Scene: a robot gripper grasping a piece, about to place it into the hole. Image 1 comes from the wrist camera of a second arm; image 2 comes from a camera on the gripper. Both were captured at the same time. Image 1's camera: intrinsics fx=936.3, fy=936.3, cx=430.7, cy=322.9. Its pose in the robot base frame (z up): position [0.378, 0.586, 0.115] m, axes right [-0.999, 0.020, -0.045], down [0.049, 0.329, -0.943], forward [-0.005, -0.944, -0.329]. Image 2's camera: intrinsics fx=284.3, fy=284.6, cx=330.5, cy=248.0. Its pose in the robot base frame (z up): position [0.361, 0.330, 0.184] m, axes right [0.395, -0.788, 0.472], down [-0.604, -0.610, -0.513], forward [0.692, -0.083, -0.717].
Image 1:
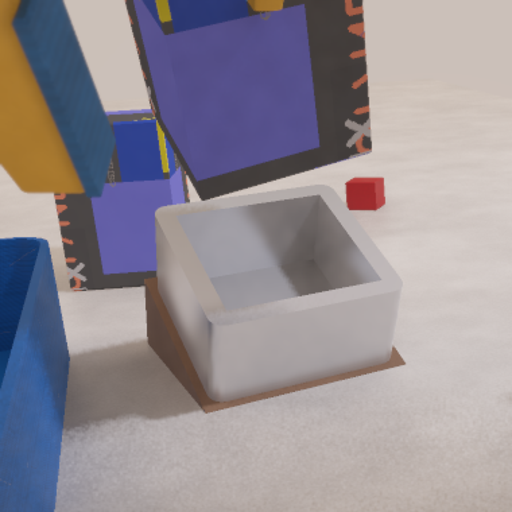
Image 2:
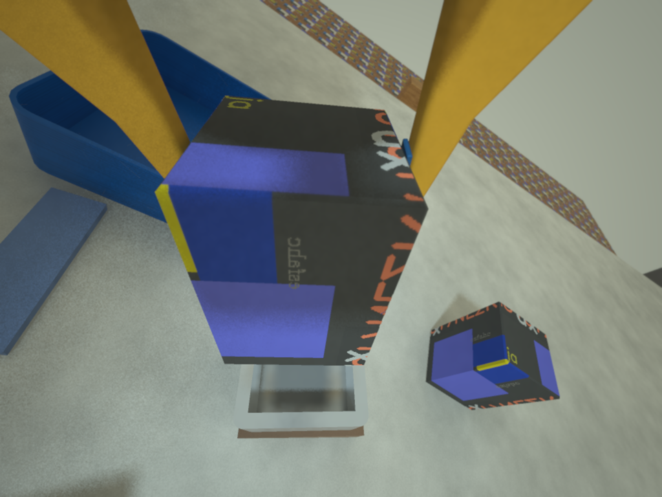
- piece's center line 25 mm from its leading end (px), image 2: (300, 267)
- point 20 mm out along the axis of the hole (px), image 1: (280, 194)
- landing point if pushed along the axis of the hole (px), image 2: (300, 339)
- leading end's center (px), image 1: (259, 134)
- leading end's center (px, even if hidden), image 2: (299, 307)
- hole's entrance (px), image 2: (304, 356)
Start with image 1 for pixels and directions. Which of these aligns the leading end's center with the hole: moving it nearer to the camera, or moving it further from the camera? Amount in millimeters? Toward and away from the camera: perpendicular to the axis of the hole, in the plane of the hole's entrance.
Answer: further, 5.5 mm
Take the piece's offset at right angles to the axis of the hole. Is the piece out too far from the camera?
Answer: No
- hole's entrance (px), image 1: (277, 247)
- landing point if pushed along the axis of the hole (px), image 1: (254, 256)
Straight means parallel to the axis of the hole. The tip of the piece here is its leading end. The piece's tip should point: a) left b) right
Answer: a
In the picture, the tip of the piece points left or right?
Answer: right
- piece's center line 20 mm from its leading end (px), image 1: (249, 70)
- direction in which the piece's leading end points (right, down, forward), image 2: [-0.09, 0.71, 0.70]
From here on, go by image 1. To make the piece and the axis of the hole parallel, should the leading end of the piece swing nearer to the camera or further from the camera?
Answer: nearer
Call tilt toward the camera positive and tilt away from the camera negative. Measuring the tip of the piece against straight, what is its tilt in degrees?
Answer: -3°
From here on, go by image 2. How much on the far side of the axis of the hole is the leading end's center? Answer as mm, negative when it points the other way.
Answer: 8.7
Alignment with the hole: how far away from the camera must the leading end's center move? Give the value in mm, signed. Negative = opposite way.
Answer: -8.7
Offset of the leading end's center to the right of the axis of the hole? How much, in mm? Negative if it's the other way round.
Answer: -2.1
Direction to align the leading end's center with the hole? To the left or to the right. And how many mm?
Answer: right, 2.1 mm
